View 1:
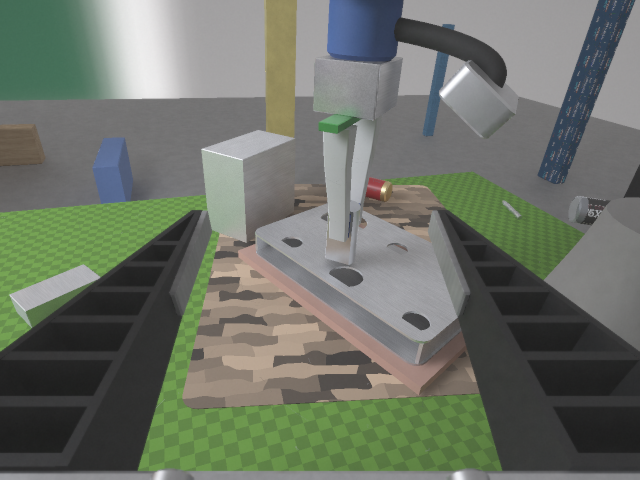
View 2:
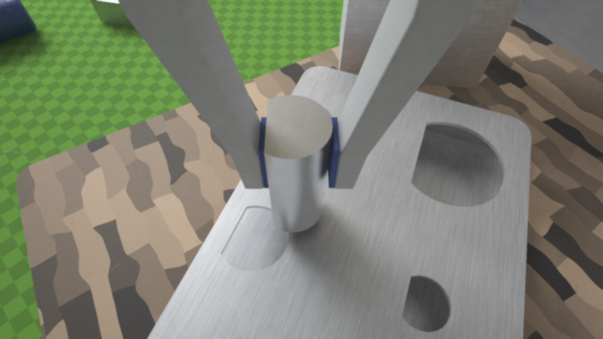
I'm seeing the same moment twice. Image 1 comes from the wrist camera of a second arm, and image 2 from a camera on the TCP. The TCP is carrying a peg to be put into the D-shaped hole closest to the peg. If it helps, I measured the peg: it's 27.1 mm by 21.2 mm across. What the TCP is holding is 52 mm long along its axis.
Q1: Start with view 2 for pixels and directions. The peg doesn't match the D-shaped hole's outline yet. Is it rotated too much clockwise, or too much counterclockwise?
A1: It's rotated too much counterclockwise.

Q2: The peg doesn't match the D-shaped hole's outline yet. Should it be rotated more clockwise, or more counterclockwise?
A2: It should be rotated more clockwise.

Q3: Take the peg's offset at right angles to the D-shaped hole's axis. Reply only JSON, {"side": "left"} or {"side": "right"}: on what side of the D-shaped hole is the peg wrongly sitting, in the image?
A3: {"side": "right"}

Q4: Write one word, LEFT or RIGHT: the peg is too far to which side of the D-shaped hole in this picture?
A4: RIGHT

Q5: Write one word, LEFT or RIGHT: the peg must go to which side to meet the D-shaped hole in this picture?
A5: LEFT

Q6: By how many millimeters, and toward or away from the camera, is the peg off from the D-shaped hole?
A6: 10.4 mm away from the camera.

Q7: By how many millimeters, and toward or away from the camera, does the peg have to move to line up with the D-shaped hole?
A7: 10.4 mm toward the camera.
